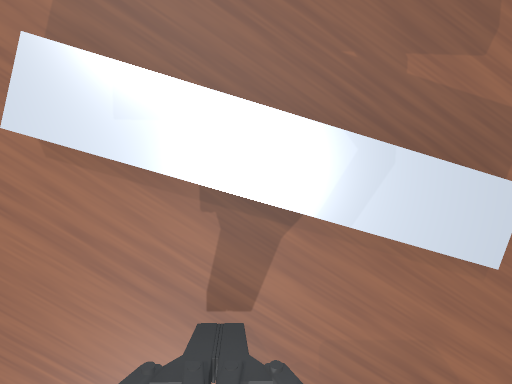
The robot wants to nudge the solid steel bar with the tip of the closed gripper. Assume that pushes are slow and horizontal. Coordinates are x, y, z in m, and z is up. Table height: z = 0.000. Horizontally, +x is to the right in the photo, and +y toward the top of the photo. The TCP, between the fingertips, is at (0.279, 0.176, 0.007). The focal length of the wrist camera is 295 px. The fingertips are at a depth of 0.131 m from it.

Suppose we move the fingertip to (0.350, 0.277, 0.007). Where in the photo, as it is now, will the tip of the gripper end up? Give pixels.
(387, 101)

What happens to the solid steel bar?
It slides, and turns counterclockwise by about 30° (seen from above).

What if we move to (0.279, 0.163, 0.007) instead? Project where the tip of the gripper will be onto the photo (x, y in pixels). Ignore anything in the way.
(220, 361)
